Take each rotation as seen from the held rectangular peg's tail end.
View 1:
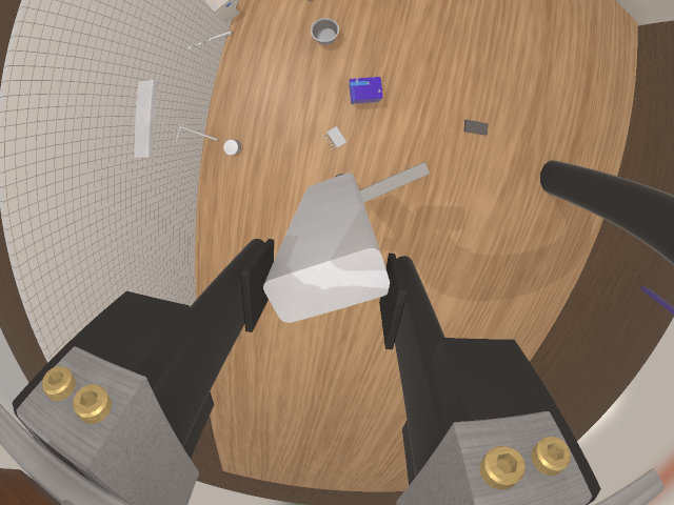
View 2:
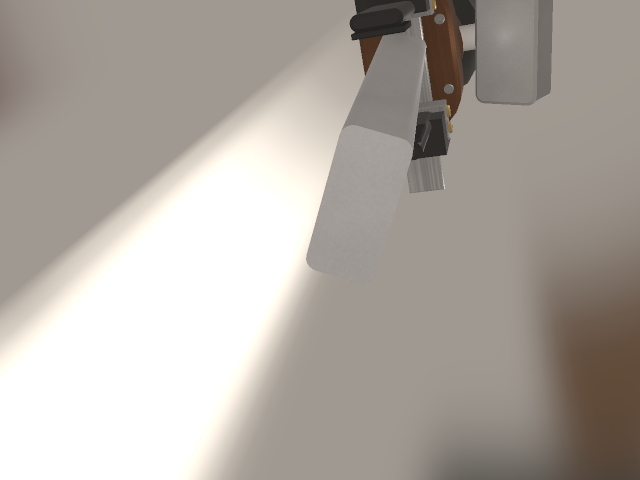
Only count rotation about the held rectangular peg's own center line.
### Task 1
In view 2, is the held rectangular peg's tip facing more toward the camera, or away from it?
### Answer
Toward

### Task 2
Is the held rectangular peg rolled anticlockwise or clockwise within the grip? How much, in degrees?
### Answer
25.2 deg anticlockwise

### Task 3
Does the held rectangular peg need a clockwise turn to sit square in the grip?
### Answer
Yes
